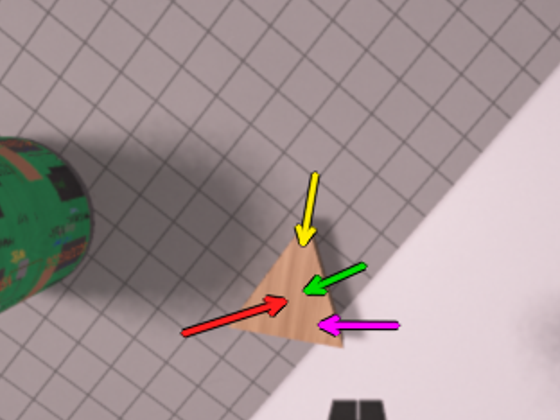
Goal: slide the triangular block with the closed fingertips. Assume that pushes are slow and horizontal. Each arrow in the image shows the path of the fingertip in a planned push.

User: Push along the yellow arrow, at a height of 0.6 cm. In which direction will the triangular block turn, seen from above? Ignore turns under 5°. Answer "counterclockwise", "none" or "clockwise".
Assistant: none
